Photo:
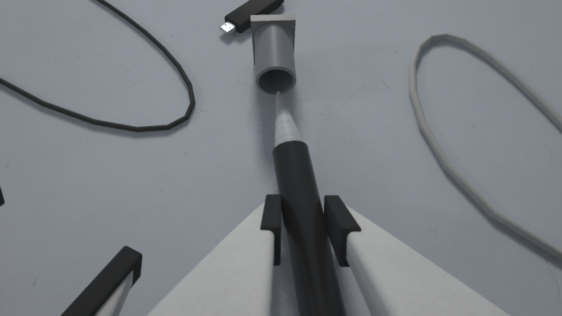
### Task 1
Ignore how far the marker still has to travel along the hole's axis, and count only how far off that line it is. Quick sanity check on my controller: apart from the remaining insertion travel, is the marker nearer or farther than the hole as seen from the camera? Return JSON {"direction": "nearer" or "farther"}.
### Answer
{"direction": "farther"}
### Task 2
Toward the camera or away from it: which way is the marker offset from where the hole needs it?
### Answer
Away
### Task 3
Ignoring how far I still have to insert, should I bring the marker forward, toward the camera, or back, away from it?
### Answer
I should bring it forward.
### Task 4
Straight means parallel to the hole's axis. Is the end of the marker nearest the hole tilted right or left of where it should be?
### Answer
left
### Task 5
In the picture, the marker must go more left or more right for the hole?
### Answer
More left
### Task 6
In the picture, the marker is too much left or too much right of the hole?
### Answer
Too much right
